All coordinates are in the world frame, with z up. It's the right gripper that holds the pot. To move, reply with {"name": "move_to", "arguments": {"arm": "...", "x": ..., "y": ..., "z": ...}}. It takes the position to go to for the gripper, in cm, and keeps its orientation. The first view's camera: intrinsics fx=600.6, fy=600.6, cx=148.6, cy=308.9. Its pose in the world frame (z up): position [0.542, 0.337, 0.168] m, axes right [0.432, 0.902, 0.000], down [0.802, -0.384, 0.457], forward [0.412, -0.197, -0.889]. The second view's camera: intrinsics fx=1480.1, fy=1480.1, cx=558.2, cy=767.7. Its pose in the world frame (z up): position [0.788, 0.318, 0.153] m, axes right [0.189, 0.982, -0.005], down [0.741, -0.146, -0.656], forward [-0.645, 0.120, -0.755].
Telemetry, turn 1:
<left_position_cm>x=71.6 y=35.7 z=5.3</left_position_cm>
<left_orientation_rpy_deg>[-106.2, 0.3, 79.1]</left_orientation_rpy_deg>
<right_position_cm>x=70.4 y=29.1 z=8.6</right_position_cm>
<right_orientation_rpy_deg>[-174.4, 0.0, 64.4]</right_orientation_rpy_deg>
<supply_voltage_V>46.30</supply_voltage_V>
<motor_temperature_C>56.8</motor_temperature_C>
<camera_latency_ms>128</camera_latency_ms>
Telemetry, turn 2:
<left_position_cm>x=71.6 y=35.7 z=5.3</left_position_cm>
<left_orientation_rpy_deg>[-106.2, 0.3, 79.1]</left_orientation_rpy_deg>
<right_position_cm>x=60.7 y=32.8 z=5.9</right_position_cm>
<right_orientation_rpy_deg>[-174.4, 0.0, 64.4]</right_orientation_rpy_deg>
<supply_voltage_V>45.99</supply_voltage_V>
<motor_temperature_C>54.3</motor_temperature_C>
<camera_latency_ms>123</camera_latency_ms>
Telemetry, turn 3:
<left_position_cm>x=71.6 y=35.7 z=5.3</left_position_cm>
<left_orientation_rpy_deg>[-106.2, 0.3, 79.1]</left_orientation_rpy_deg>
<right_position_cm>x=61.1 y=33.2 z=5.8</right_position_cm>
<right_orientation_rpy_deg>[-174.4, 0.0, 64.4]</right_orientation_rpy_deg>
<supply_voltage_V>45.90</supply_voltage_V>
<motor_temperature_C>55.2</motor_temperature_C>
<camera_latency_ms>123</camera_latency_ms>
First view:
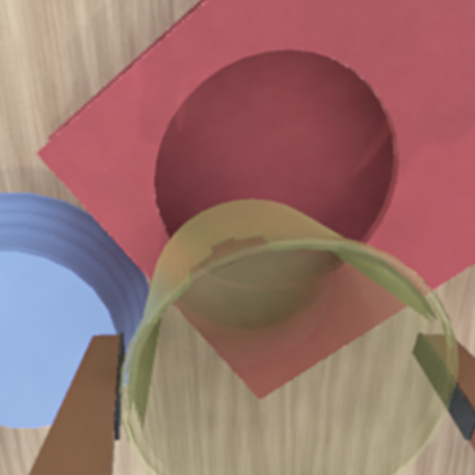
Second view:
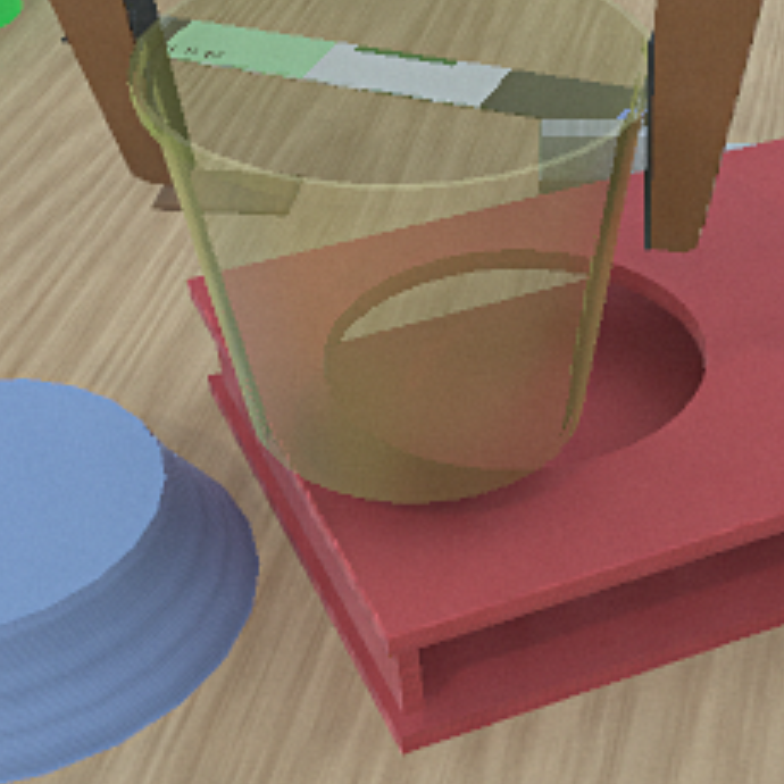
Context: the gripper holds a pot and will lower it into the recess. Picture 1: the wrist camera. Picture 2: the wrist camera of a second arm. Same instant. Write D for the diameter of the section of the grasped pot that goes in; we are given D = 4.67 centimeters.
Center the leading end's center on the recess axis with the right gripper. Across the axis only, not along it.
{"name": "move_to", "arguments": {"arm": "right", "x": 59.1, "y": 34.9, "z": 5.8}}
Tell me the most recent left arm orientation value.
[-106.2, 0.3, 79.1]
